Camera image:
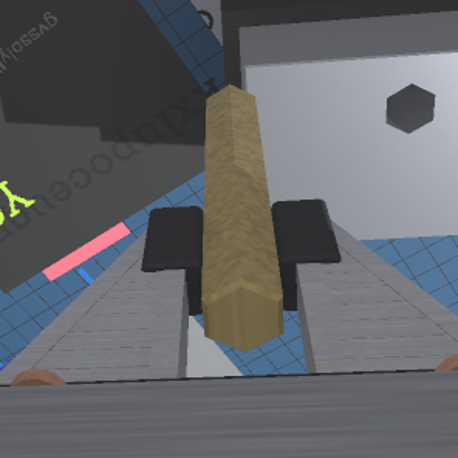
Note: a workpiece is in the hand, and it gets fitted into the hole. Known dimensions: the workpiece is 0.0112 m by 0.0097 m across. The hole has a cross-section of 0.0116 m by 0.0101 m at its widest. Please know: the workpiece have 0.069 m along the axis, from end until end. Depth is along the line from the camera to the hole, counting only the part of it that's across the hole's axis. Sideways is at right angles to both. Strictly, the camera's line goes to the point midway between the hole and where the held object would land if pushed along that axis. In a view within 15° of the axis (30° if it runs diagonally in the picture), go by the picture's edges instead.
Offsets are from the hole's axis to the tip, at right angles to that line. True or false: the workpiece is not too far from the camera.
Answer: True

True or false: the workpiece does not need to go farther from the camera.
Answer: False

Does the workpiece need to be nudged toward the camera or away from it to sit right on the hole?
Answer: Away from it

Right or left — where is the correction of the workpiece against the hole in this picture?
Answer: Right
